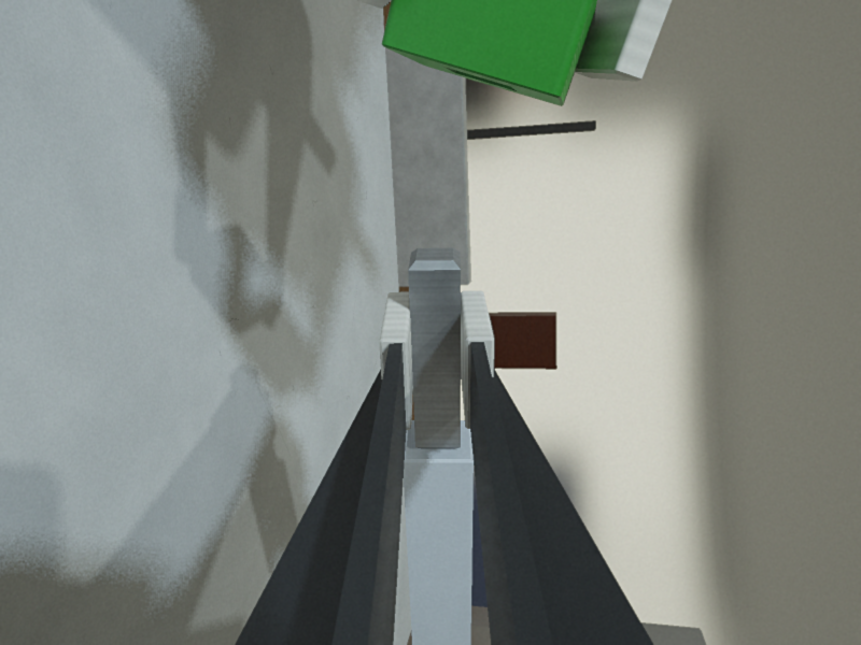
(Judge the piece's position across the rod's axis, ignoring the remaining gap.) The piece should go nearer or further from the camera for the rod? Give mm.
Further, 1 mm.
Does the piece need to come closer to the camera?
No.
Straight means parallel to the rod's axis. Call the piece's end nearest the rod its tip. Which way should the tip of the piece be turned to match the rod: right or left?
Right
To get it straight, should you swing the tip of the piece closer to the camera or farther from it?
farther
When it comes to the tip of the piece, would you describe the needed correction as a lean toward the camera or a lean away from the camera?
Away
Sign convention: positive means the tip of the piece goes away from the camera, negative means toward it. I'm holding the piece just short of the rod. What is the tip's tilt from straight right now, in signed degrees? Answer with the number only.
-6
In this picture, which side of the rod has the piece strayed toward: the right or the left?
It has strayed toward the right.
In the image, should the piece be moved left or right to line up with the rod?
Left
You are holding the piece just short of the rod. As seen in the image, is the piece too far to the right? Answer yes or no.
Yes
